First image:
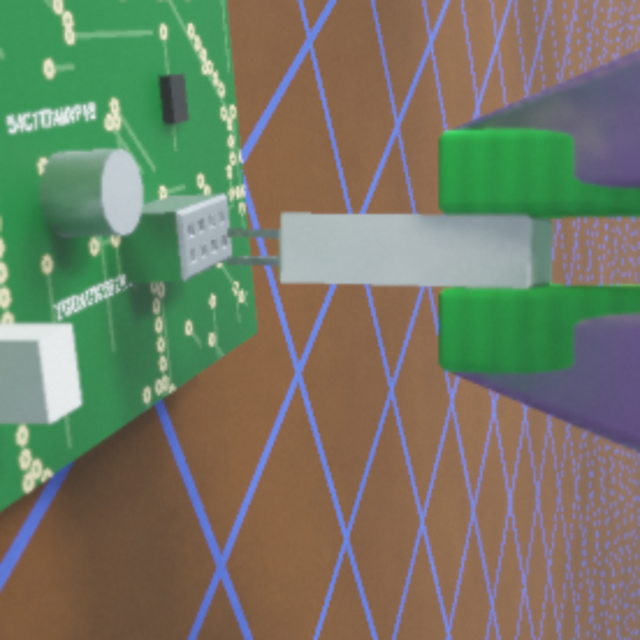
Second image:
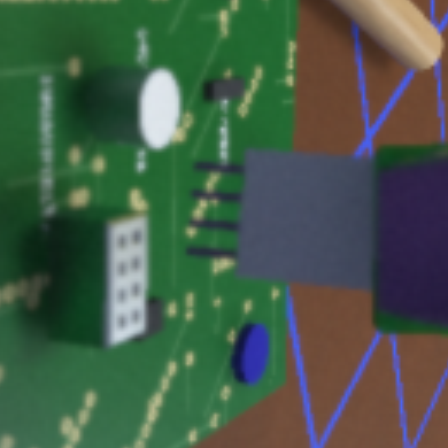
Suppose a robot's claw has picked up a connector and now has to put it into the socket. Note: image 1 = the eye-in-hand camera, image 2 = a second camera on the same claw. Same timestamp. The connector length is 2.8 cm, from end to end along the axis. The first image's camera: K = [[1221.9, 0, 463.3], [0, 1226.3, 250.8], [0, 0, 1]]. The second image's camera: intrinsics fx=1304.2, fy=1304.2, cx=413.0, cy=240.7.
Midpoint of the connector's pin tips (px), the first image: (246, 246)
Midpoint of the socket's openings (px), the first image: (208, 235)
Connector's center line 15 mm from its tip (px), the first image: (399, 249)
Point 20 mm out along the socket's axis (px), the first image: (399, 230)
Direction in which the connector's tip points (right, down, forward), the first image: [-0.97, -0.02, 0.24]
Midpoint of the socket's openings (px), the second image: (129, 279)
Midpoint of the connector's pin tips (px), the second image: (199, 208)
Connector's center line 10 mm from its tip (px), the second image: (299, 217)
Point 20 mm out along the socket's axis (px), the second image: (328, 306)
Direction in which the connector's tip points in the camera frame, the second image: [-0.94, -0.09, 0.34]
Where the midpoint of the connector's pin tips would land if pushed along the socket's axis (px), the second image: (130, 200)
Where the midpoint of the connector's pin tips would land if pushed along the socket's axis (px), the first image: (176, 248)
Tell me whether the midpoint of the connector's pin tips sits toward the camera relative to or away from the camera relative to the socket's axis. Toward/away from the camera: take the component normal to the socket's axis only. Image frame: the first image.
Toward
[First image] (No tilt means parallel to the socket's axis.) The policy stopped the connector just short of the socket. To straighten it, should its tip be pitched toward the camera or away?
Its tip should be pitched toward the camera.
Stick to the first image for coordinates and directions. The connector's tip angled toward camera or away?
away
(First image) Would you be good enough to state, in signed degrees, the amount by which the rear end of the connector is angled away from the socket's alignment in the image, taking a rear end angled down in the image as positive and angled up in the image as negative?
+2°
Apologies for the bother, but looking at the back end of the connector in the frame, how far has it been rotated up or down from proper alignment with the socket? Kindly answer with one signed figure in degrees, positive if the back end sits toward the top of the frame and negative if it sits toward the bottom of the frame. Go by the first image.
-2°
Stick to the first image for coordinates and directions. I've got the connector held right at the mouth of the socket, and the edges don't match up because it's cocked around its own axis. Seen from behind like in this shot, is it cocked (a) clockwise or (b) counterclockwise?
a
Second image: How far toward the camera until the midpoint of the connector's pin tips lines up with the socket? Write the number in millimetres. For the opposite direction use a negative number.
-1.6
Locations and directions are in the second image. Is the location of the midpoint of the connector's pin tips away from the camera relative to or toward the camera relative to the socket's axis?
Toward
